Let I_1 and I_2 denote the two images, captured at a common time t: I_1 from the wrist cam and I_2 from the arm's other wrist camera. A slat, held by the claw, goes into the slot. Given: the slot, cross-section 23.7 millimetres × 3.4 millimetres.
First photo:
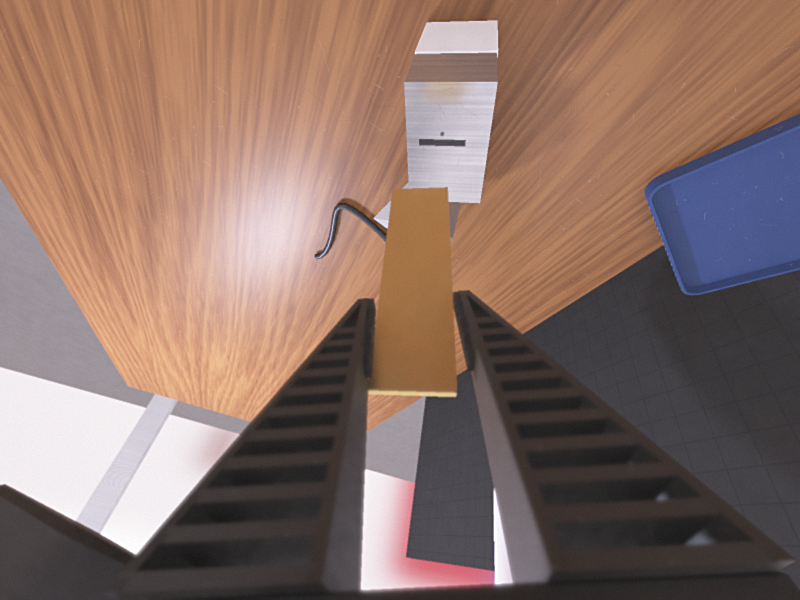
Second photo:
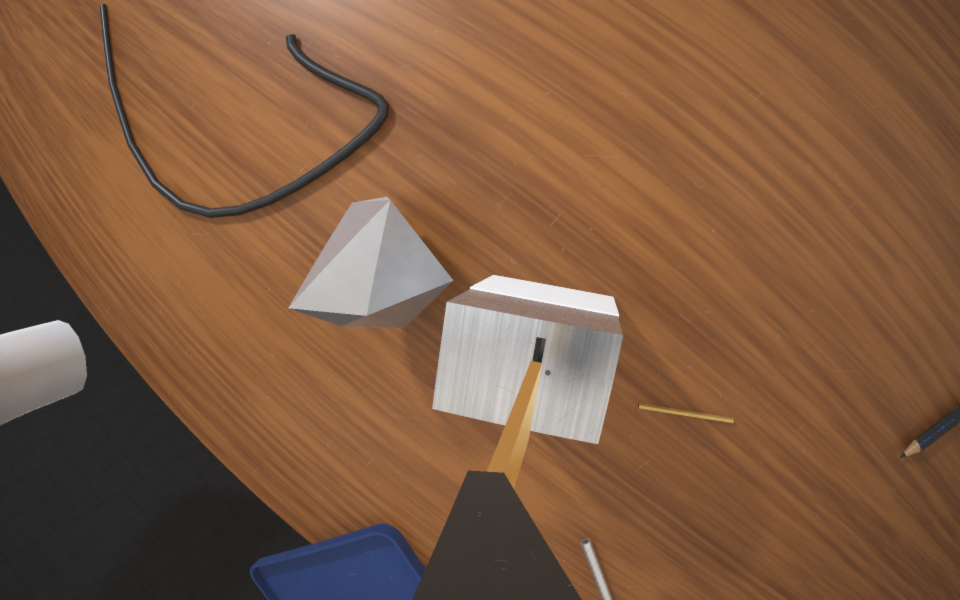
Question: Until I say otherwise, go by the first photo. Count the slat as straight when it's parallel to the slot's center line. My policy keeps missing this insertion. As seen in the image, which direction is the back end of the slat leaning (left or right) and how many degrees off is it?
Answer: Right, 6 degrees
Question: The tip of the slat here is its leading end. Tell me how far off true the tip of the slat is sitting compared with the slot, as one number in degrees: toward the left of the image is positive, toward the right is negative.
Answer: 6°
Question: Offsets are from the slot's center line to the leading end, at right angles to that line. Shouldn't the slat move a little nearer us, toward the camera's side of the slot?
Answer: No
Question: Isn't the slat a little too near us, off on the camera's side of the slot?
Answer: Yes
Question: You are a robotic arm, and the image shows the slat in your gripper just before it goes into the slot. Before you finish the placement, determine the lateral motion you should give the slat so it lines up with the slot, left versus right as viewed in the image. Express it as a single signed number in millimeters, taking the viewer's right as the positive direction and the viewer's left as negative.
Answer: +6 mm
